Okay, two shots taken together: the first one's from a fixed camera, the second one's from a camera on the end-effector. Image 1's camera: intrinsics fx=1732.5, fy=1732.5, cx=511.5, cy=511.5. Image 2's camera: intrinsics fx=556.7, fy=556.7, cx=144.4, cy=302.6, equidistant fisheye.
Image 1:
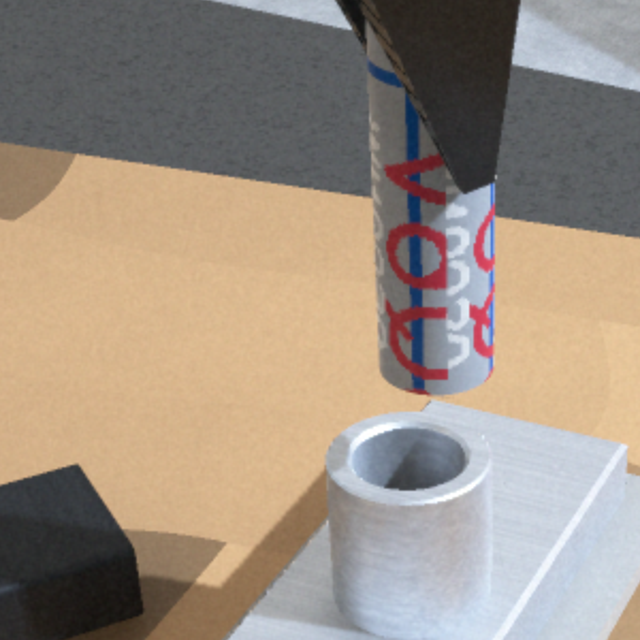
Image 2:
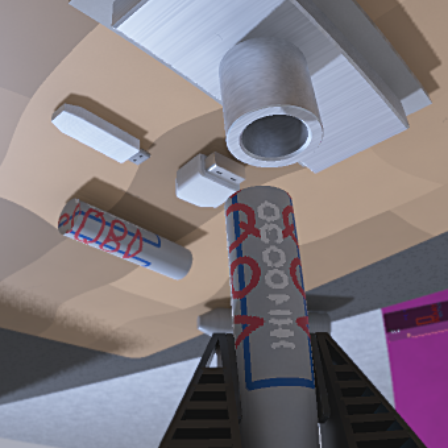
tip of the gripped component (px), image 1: (436, 365)
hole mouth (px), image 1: (408, 454)
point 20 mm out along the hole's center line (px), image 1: (405, 345)
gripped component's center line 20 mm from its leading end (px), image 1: (434, 245)
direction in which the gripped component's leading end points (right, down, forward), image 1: [-0.01, 0.81, 0.58]
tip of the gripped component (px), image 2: (258, 205)
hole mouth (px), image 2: (275, 139)
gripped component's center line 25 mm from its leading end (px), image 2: (268, 296)
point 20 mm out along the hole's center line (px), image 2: (285, 200)
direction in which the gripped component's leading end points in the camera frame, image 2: [0.00, -0.92, 0.39]
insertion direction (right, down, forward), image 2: [0.00, -0.92, 0.39]
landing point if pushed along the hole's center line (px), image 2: (250, 144)
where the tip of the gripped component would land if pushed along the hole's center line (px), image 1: (438, 472)
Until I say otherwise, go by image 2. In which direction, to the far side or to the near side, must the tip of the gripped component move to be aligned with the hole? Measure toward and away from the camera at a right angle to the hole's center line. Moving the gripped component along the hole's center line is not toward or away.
near side
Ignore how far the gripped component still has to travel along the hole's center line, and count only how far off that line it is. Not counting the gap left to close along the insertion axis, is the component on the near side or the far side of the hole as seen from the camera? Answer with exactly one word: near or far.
far
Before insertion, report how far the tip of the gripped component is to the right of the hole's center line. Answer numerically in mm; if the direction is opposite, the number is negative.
-7
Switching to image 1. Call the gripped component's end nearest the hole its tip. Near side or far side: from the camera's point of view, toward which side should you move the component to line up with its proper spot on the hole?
Far side
